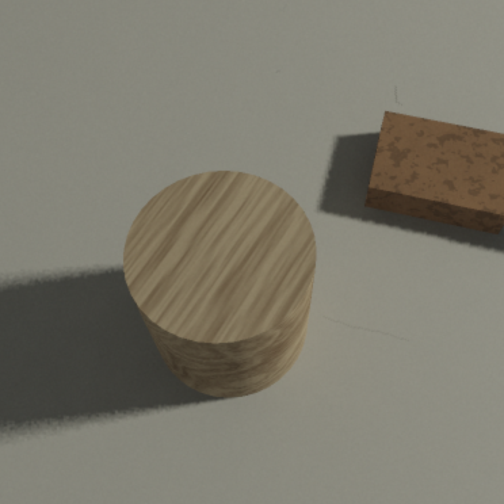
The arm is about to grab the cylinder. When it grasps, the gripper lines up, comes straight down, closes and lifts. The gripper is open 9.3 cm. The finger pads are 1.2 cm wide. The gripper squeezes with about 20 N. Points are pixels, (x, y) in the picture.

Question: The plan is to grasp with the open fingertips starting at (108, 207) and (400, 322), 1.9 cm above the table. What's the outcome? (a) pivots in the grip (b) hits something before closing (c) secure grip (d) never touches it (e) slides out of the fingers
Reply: c
